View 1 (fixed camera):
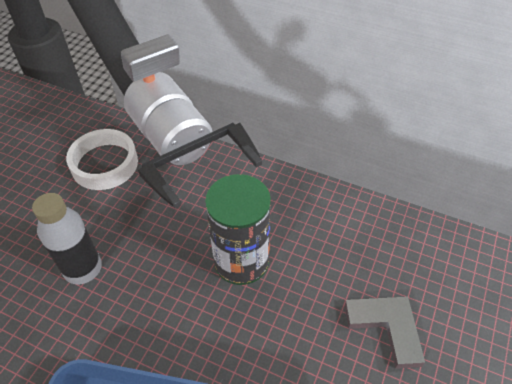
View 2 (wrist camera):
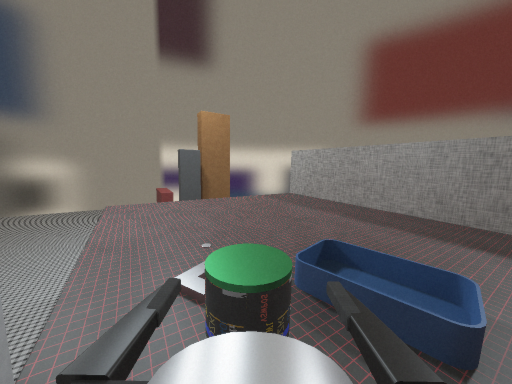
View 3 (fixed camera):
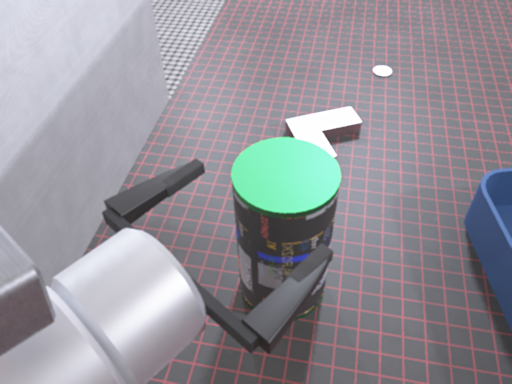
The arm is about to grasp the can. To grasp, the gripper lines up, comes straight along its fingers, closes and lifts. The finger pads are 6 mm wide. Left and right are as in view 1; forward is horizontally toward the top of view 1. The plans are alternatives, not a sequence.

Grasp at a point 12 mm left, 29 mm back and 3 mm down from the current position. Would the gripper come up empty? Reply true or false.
true

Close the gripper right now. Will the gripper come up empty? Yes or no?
Yes
